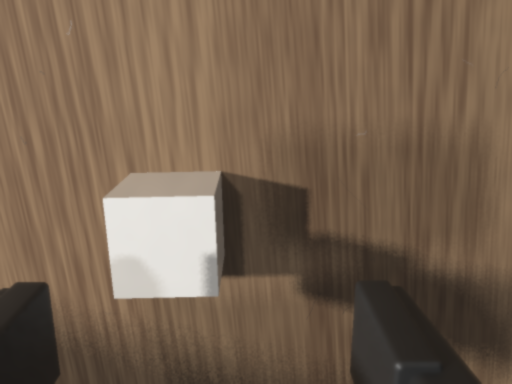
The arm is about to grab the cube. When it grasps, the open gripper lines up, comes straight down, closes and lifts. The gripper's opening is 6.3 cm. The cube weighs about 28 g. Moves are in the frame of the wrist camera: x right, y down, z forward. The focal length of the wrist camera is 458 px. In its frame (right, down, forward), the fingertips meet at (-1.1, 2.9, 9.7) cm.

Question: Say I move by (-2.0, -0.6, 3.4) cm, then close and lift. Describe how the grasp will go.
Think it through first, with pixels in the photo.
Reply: Open fingertips: (35, 272) and (256, 271)
Their height above the table: 3.7 cm
Way in: clear.
Between the pads: nothing. They close 0.5 cm short of it.
Answer: The fingers miss it, and close on air.

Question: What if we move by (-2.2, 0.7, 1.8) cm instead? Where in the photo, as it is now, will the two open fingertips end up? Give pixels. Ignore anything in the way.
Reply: (1, 336) and (251, 334)
